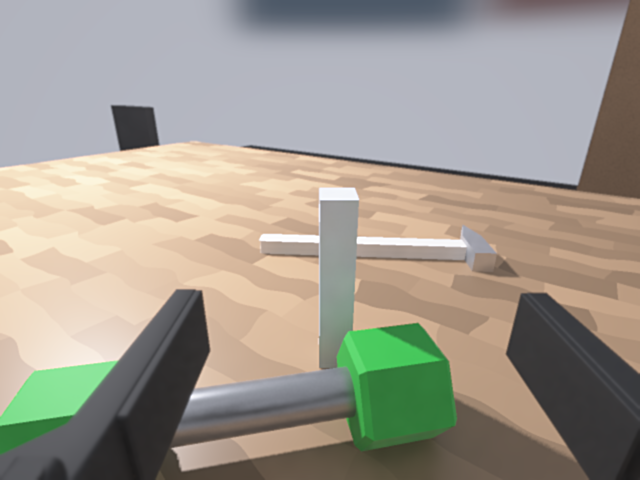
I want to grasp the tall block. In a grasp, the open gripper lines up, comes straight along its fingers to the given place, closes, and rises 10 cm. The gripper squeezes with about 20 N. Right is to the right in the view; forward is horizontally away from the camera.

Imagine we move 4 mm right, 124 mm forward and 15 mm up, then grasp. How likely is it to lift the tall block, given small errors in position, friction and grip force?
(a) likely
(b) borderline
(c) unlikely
b
